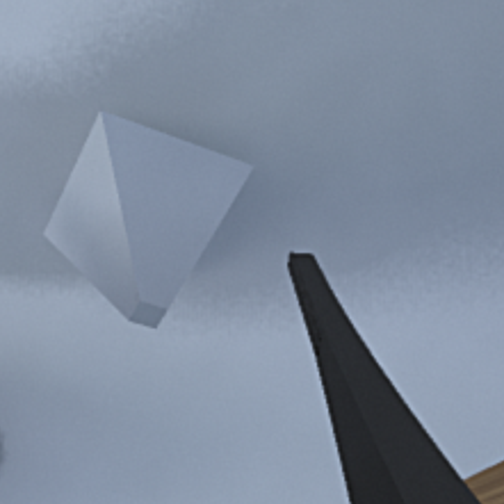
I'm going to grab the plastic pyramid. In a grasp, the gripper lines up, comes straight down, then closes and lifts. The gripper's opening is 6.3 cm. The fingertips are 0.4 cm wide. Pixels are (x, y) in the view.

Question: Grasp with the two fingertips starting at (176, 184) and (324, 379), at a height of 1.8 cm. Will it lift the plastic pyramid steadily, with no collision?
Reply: No
